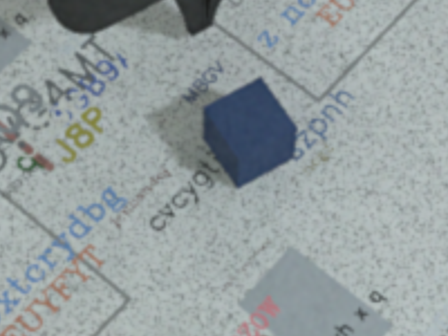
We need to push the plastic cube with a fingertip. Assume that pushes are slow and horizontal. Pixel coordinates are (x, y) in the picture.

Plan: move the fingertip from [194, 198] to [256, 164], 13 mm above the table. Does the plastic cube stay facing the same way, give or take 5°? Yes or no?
No

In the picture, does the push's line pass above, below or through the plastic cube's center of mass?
Below it

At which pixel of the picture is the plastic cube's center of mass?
[249, 133]

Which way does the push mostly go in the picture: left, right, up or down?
right
